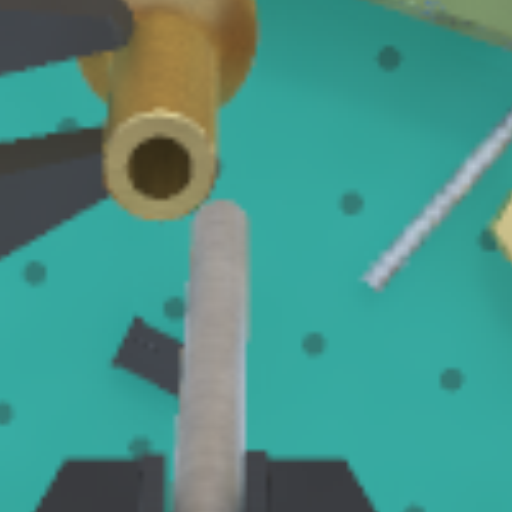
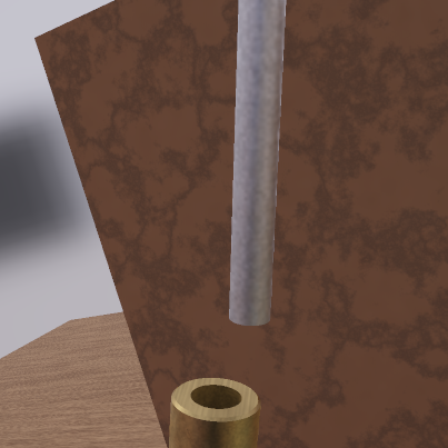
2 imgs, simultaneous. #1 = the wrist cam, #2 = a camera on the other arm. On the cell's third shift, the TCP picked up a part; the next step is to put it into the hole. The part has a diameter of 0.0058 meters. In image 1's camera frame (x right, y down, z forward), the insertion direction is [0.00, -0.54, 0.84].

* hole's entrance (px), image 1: (159, 168)
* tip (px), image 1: (220, 227)
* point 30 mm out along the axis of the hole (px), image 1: (155, 288)
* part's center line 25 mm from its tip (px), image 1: (216, 325)
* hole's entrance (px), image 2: (216, 396)
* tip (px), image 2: (249, 317)
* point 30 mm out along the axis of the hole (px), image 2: (231, 177)
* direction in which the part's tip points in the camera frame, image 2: [-0.02, 0.95, 0.31]
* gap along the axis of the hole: 0.0096 m
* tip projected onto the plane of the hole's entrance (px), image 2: (244, 380)
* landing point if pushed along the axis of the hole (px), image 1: (219, 191)

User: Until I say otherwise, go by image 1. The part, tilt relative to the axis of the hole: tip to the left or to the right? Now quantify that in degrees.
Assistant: 1° right

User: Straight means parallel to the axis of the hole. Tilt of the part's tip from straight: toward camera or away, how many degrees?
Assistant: Away, 2°

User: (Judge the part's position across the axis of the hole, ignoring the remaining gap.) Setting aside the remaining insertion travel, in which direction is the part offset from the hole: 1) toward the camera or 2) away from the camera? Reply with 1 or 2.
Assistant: 2

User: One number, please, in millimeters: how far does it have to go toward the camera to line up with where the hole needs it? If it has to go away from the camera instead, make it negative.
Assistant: +2.5 mm

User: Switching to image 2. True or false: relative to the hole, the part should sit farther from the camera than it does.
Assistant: False

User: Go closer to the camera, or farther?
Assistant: Closer.

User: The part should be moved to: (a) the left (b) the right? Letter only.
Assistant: a

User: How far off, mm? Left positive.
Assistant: -3.8 mm
